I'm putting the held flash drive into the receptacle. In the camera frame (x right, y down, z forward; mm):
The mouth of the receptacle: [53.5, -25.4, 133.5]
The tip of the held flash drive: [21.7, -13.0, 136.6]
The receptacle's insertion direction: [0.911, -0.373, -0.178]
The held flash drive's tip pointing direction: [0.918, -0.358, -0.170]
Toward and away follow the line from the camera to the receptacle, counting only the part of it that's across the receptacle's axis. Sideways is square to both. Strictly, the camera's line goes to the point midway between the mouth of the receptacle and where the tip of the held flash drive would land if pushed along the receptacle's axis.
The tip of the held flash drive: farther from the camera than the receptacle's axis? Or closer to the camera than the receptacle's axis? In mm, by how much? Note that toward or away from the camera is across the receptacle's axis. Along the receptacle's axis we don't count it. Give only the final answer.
3.0 mm closer
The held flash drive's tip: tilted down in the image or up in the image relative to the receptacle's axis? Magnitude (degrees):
1 degree down
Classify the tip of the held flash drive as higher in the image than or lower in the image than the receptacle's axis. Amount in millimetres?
0.6 mm higher
